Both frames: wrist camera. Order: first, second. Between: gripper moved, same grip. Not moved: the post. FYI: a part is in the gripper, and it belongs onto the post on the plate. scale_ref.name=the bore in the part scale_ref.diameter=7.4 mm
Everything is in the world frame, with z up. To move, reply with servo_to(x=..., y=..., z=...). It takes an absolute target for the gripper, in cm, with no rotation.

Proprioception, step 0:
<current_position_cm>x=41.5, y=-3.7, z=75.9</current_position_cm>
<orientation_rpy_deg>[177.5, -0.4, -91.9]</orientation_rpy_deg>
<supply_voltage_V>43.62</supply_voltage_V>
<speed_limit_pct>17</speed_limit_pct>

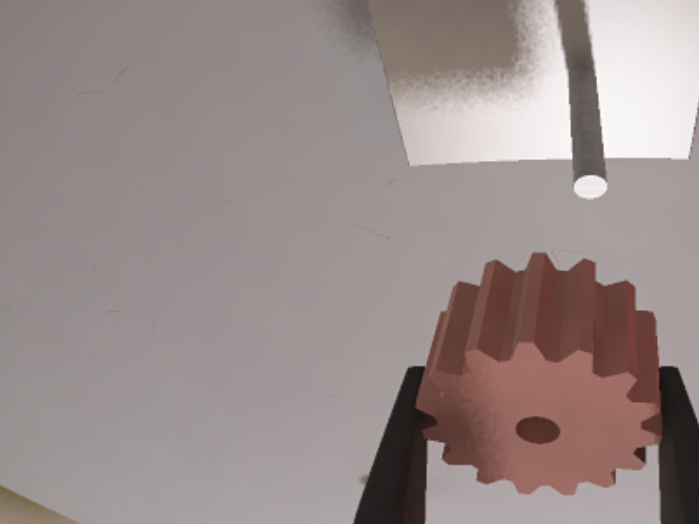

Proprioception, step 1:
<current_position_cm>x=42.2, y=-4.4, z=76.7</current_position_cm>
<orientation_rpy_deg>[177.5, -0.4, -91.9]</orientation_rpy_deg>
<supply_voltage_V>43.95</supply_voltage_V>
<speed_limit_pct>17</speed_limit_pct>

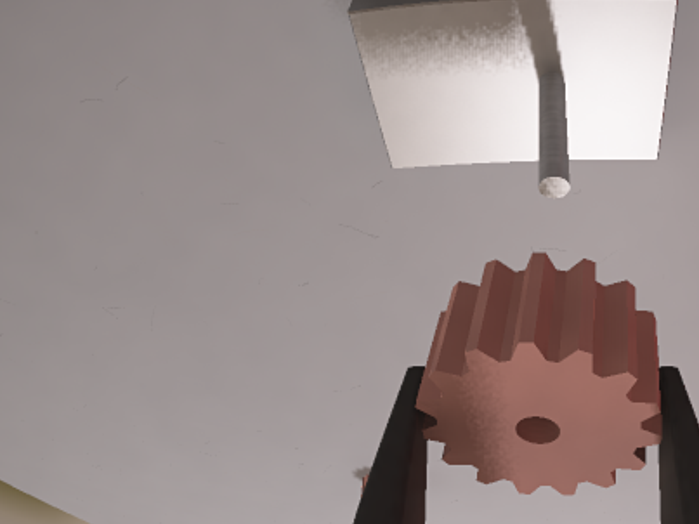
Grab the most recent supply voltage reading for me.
43.95 V
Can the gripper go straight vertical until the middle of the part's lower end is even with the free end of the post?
servo_to(x=42.2, y=-4.4, z=72.6)
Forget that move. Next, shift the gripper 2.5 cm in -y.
servo_to(x=42.2, y=-6.9, z=76.7)
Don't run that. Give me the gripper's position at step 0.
x=41.5, y=-3.7, z=75.9
